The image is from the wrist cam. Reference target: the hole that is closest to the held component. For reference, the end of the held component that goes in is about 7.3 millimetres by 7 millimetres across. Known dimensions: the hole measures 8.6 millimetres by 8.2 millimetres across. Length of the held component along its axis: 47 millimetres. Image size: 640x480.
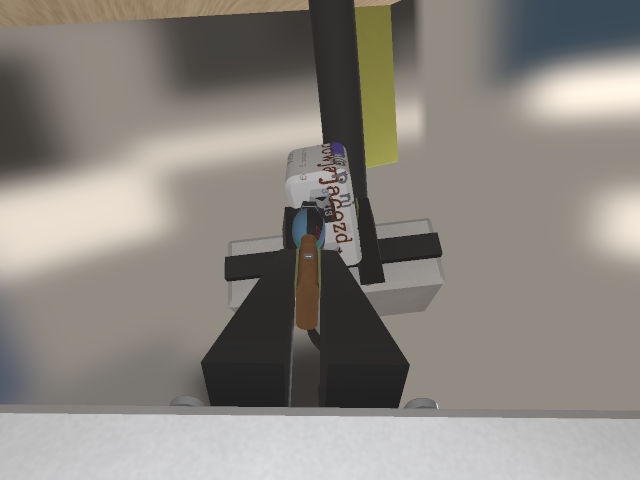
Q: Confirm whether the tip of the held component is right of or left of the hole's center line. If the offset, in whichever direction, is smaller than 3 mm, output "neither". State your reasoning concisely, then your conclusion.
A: Tip at (309, 208), hole at (320, 198)
Gap along the axis ≈ 2.9 mm
Pushed straight in, it lands at (309, 204)
Its miss has a component of 11.2 px left
Scale that way ≈ 2.86 px/mm
Offset = 11.2 / 2.86 = 3.9 mm
So: Left
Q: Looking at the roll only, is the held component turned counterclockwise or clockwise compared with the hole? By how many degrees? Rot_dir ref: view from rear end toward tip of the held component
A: Clockwise, 12°
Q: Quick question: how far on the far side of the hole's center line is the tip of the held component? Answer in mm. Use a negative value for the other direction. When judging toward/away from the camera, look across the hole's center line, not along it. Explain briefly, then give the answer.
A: Tip at (309, 208), hole at (320, 198)
Gap along the axis ≈ 2.9 mm
Pushed straight in, it lands at (309, 204)
Its miss has a component of 5.8 px farther from the camera
Scale that way ≈ 2.44 px/mm
Offset = 5.8 / 2.44 = 2.4 mm
So: 2.4
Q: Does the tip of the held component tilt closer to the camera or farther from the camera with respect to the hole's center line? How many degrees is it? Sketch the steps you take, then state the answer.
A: If it were straight, the held component would be seen about 33° from end-on
It's seen about 31° from end-on
Its rear end leans 33 - 31 = 2° closer to the camera, so its tip points farther from the camera
So: Farther, 2°
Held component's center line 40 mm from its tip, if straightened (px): (309, 291)
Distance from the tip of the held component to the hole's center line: 4.6 mm
